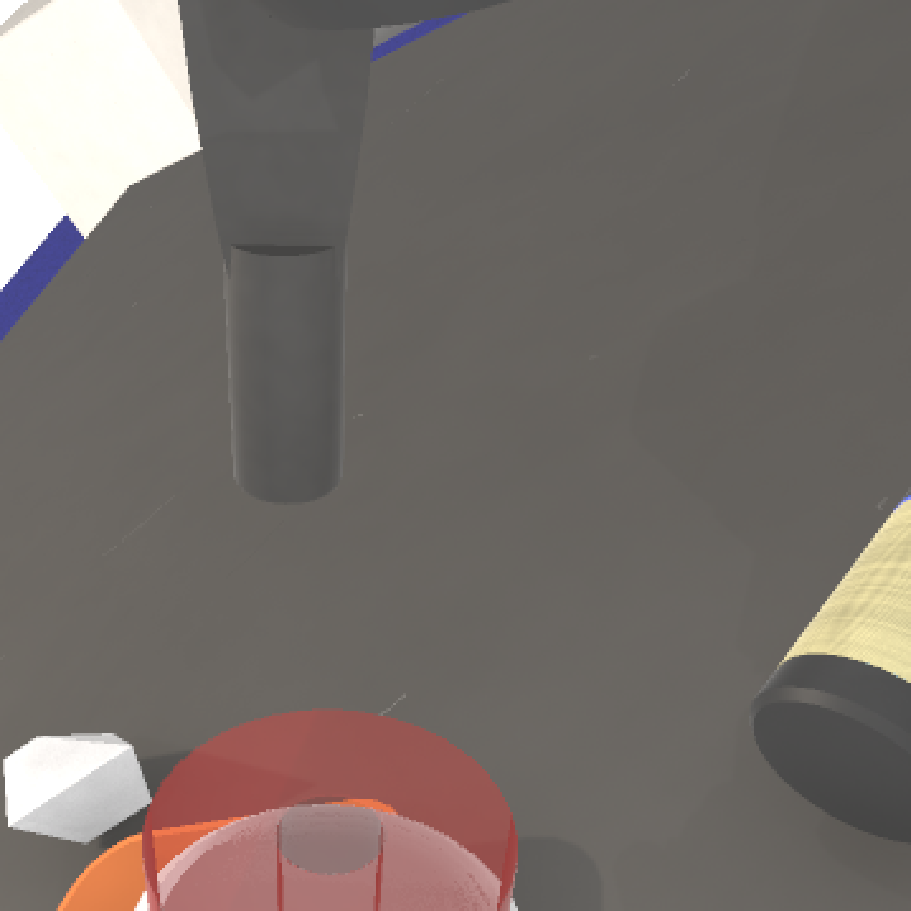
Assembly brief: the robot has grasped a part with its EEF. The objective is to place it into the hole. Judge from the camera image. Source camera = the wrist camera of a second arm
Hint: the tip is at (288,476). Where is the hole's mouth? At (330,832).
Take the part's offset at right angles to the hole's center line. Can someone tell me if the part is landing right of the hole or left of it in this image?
It's landing left of it.
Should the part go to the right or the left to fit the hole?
It should go to the right.
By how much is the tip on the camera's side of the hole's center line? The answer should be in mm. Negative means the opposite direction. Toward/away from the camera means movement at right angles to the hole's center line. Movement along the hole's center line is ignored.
-3.8
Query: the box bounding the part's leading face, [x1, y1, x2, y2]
[234, 448, 342, 505]
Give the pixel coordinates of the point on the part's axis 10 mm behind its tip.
(283,192)
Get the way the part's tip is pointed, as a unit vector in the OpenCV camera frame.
[0.00, 0.74, 0.67]
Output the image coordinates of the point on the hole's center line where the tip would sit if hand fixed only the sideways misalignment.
(336,536)
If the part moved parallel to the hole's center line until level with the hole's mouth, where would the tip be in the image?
(290,768)
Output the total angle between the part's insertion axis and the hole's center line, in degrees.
1°
